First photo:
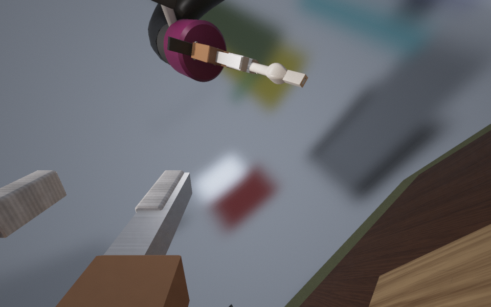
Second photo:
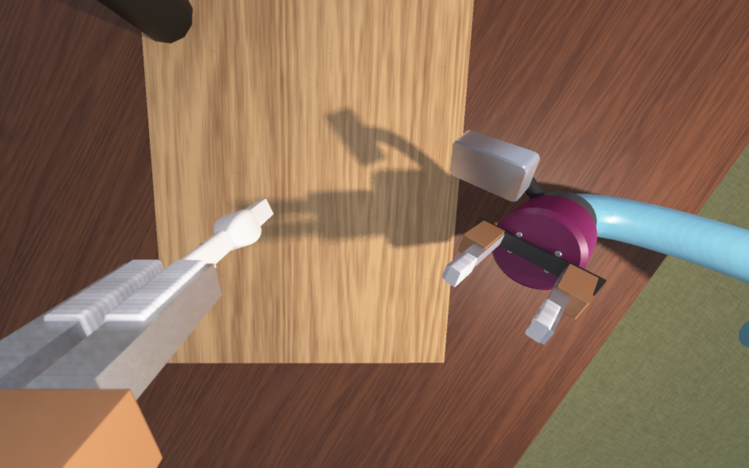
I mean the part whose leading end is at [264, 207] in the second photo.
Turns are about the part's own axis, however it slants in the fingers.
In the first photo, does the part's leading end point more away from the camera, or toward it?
toward
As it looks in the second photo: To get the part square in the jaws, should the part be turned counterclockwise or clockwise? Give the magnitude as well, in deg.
clockwise, 18.7°
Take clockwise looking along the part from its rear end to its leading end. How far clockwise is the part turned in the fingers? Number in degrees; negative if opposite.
-18.7
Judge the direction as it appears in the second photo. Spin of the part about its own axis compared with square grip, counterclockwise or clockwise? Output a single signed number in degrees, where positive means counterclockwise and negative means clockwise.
+18.7
